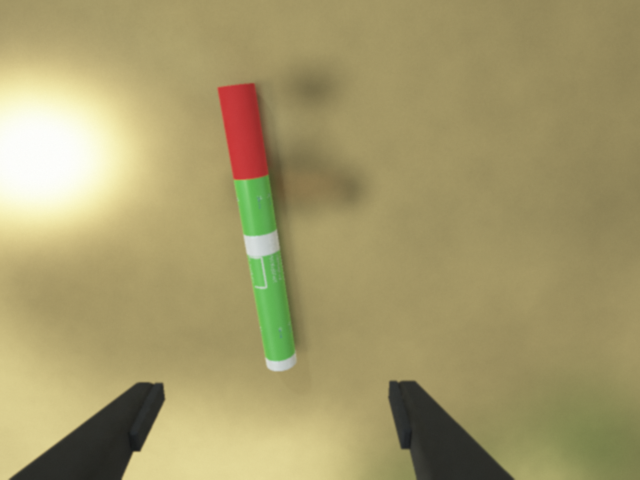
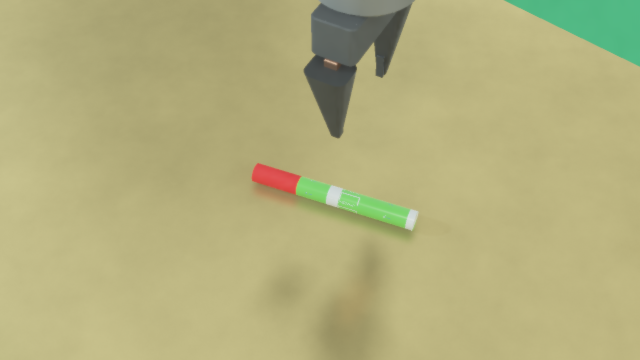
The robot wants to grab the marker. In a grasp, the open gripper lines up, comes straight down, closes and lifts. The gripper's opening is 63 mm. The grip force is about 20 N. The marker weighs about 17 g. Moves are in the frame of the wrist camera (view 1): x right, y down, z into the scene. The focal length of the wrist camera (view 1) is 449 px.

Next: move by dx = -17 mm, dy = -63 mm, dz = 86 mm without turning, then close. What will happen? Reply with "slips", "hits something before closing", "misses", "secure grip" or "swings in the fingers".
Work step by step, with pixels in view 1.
Open fingertips: (191, 197) and (324, 197)
Their height above the table: 6 mm
Way in: clear.
The fingers overlap it by 10 mm from their tips.
Width at the pads: 15 mm
Once gripped, the pads press on it about 5° from head-on.
Weight: about 17 g
Center of mass: (261, 236), 19 mm horizontally from the middle of where it's gripped
The pads can hold that.
Answer: secure grip

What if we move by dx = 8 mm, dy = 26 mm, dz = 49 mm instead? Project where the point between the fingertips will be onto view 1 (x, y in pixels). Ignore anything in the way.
(308, 414)

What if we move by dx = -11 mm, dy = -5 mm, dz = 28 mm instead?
(253, 348)

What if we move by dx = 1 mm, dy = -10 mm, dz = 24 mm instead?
(288, 337)

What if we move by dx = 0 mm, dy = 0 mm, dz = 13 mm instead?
(281, 376)
